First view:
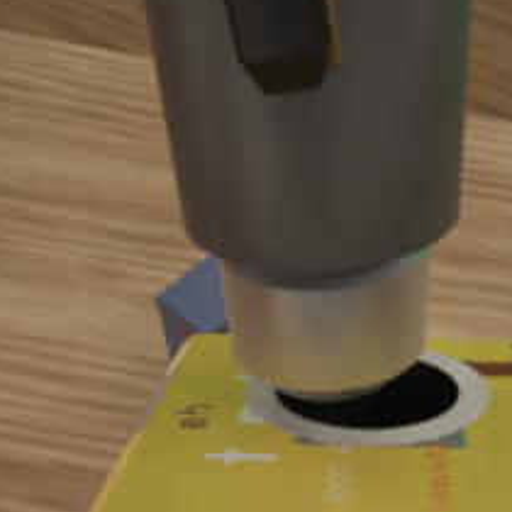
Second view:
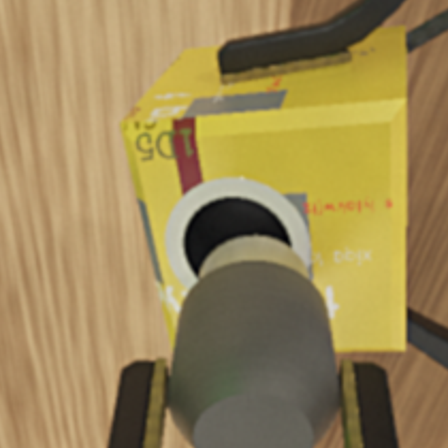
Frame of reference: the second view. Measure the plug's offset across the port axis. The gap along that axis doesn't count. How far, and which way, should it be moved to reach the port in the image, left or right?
4.1 mm left
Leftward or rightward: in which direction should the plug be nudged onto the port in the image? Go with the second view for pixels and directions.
Leftward
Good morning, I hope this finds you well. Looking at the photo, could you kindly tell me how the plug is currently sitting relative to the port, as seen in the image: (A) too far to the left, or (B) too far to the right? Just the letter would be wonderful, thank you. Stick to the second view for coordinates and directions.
B
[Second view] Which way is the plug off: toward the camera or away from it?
Away from the camera, 1.9 mm.
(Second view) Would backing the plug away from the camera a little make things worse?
Yes
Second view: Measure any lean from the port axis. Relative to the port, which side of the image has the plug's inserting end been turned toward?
Left
